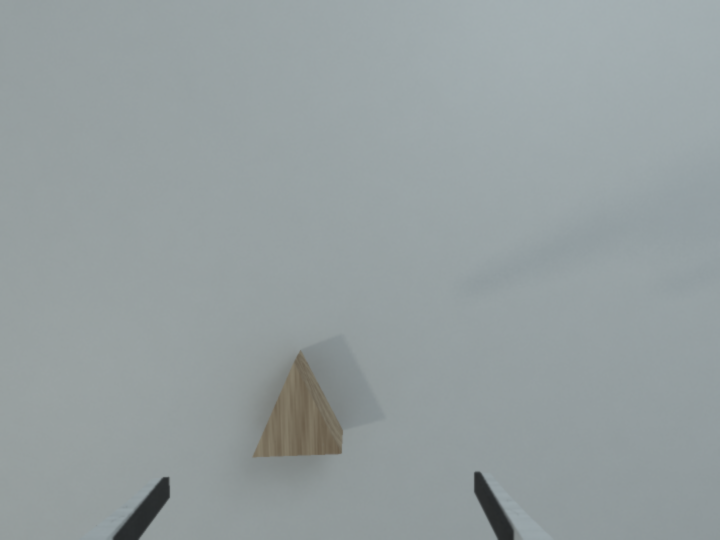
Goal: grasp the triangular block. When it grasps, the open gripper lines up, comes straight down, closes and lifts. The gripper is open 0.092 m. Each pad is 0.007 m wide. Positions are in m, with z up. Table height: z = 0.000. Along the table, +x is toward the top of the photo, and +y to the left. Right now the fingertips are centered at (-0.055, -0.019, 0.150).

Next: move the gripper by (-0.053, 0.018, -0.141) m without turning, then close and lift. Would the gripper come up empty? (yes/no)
yes

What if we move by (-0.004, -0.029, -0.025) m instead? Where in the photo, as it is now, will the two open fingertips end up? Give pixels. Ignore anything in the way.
(278, 461) and (535, 457)

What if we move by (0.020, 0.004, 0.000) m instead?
(157, 421) and (462, 417)

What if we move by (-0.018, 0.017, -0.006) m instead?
(126, 533) and (416, 528)

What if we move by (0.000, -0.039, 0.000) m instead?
(299, 485) and (600, 480)

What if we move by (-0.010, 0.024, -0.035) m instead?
(141, 467) and (386, 463)
